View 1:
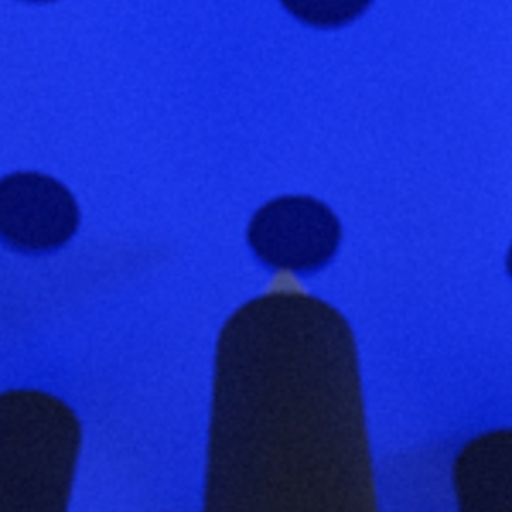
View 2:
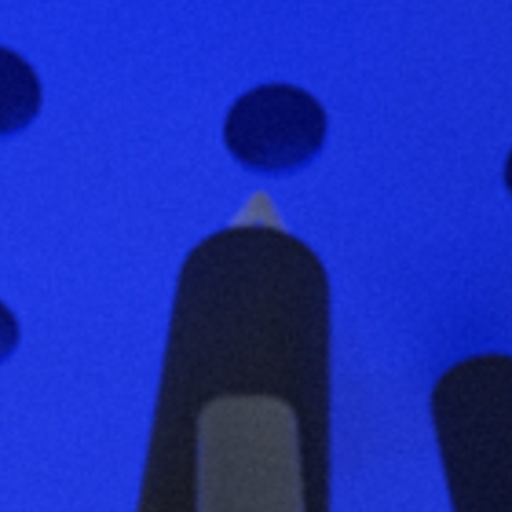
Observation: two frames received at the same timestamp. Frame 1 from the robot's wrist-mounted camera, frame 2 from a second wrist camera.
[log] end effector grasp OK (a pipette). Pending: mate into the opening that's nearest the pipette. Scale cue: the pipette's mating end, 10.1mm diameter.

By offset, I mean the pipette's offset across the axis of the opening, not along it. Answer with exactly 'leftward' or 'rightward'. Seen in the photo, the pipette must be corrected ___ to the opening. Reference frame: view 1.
rightward
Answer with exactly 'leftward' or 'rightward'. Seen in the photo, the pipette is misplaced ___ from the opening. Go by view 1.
leftward
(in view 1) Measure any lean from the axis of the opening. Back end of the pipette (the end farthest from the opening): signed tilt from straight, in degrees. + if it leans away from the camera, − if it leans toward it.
-4°
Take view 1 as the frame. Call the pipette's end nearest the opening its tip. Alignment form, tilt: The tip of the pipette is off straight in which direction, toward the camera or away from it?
The tip is off straight by 4° away from the camera.
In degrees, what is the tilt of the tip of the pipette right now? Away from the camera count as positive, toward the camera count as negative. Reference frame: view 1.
+4°
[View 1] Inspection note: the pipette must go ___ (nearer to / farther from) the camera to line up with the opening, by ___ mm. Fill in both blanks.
Farther from, 1.9 mm
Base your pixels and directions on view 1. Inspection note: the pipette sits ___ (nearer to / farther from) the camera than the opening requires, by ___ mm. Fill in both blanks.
Nearer to, 1.9 mm
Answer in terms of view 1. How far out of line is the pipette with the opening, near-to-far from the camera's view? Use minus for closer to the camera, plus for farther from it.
-1.9 mm
